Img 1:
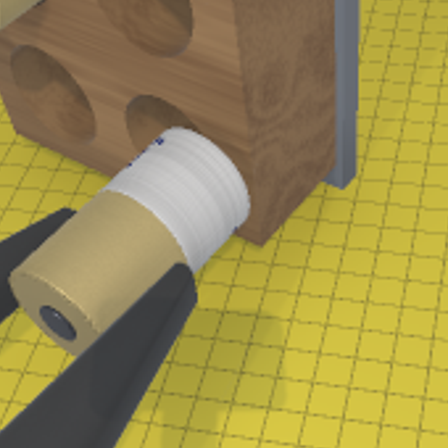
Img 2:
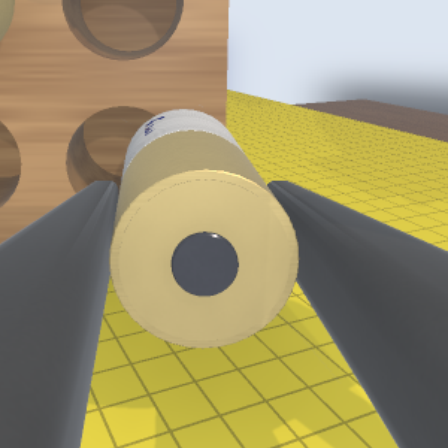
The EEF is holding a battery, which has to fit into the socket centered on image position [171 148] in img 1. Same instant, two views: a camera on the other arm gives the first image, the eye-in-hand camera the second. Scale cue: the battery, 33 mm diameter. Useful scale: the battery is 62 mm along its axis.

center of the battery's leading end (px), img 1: [203, 178]
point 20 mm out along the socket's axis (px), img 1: [128, 189]
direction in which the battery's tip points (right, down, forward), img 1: [0.56, -0.72, 0.41]
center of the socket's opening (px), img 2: [124, 163]
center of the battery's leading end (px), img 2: [182, 165]
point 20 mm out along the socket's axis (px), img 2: [120, 184]
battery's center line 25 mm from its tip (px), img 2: [189, 194]
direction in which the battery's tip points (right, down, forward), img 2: [0.00, -0.16, 0.99]
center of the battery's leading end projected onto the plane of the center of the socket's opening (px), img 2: [181, 159]
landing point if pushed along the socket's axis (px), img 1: [216, 165]
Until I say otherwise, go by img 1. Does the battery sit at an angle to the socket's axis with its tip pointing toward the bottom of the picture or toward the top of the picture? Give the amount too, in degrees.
0°
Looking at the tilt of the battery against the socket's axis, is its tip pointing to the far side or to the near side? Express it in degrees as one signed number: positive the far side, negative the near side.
0
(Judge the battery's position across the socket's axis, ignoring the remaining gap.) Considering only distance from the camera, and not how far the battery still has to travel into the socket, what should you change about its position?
Move it farther from the camera
